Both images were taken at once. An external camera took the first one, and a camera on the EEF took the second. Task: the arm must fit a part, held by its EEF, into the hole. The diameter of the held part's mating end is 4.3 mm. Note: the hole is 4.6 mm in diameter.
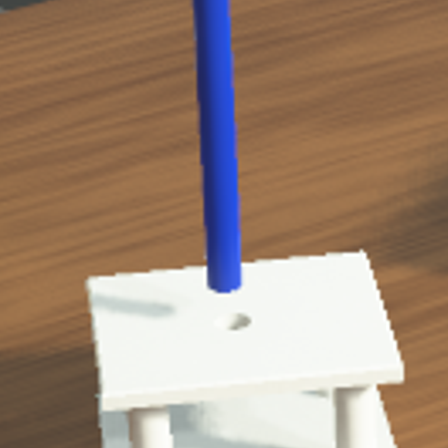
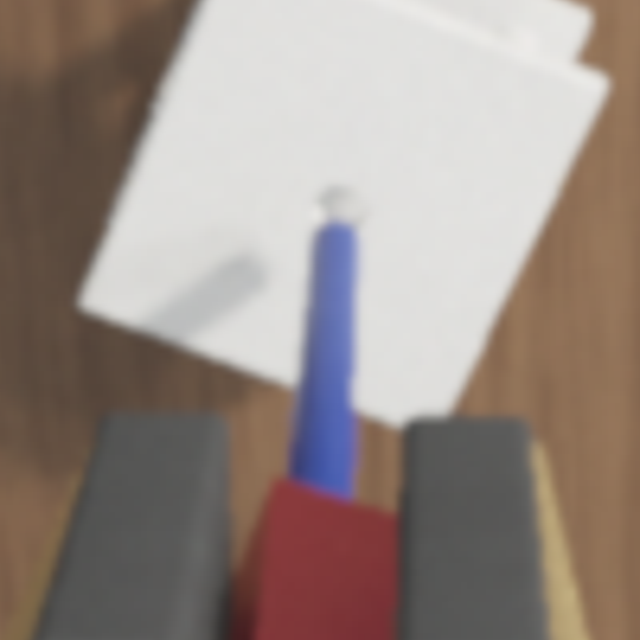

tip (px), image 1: (225, 285)
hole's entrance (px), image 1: (233, 321)
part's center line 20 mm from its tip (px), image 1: (217, 135)
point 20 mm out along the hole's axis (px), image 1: (223, 173)
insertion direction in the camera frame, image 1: [0.06, 0.87, 0.48]
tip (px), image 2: (335, 243)
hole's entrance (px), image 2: (340, 209)
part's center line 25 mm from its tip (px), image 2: (325, 396)
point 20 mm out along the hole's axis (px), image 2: (328, 322)
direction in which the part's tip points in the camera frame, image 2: [-0.03, -0.31, 0.95]
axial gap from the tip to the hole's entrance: 5.1 mm
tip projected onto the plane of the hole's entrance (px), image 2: (337, 216)
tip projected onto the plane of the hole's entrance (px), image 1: (227, 322)
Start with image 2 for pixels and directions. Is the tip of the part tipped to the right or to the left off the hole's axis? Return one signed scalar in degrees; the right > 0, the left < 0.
-1
